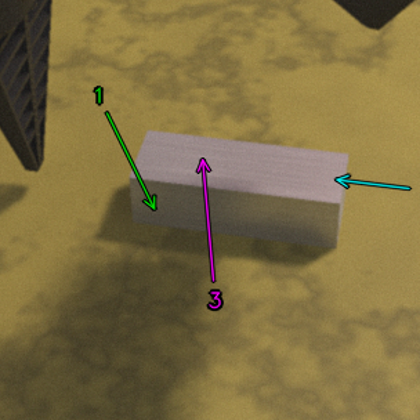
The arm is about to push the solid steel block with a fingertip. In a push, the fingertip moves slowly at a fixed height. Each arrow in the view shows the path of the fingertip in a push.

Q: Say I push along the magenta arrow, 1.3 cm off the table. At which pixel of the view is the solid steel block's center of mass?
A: (240, 188)

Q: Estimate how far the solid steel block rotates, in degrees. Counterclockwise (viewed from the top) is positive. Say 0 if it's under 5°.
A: -40
